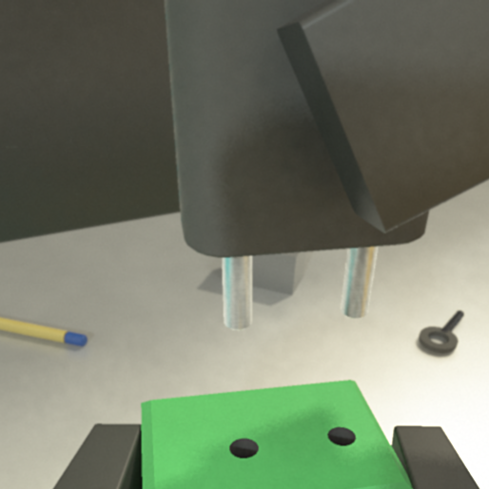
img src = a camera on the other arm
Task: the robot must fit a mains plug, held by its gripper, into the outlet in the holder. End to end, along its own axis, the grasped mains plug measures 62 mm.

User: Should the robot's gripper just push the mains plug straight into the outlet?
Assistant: No. Tilt the mains plug's tail end 5 degrees farther from the camera, pivoting on its leading end. Shift the mains plug 0.8 mm right and 2.0 mm farther from the camera. Then slide it straight in.
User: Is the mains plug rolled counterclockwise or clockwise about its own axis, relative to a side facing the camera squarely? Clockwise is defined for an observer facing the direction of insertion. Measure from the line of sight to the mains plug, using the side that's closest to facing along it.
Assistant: Counterclockwise
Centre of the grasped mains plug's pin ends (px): (296, 318)
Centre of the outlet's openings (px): (293, 442)
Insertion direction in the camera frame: [-0.03, 0.84, 0.54]
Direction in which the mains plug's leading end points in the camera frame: [-0.03, 0.80, 0.60]
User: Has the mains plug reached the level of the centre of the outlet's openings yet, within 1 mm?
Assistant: No
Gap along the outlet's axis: 28.0 mm
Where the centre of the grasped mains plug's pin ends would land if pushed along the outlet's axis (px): (289, 449)
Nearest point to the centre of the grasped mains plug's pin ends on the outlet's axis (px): (302, 312)
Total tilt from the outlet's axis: 5 degrees
